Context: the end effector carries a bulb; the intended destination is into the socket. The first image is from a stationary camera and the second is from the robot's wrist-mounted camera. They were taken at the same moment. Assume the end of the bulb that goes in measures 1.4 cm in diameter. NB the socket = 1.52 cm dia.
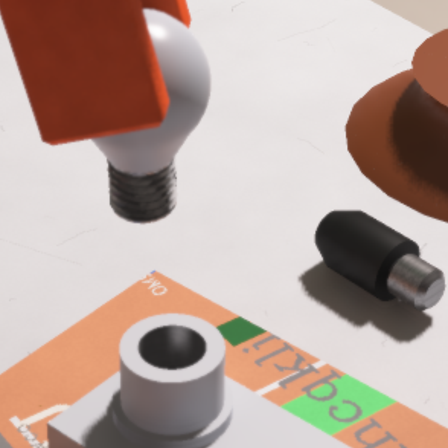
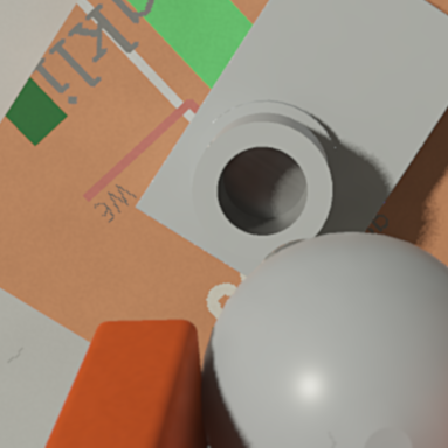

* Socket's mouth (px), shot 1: (172, 347)
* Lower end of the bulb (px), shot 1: (143, 202)
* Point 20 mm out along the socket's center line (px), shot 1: (171, 274)
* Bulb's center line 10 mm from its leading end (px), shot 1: (141, 165)
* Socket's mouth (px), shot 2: (262, 191)
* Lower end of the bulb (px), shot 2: (305, 290)
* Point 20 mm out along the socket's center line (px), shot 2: (257, 216)
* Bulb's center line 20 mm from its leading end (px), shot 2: (333, 345)
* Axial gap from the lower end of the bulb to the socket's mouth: 42.8 mm
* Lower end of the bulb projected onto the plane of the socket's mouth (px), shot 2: (303, 218)
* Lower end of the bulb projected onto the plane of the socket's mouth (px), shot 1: (146, 365)
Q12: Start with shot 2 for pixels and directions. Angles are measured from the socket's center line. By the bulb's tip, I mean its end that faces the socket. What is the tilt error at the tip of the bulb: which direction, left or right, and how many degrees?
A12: Left, 7.9°
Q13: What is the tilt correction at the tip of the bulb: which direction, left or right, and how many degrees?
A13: Right, 7.9°
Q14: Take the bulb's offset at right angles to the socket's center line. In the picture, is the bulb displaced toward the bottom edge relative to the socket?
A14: Yes
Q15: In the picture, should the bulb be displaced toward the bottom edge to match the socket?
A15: No
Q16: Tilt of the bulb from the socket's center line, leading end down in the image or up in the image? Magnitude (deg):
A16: 0.0°
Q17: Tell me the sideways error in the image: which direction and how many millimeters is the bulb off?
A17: Right, 6.8 mm
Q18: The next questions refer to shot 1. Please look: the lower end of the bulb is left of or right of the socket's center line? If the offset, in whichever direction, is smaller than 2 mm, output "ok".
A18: Left
